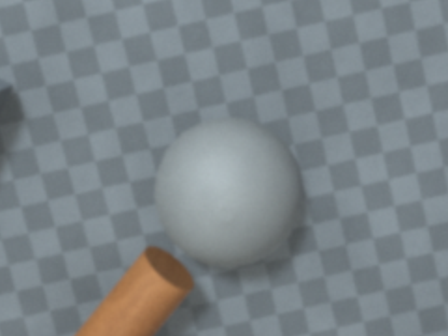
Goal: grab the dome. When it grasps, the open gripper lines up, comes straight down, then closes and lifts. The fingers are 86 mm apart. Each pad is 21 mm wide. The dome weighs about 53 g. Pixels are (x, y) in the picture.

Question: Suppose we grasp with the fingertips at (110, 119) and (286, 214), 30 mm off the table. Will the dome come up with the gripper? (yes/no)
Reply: no
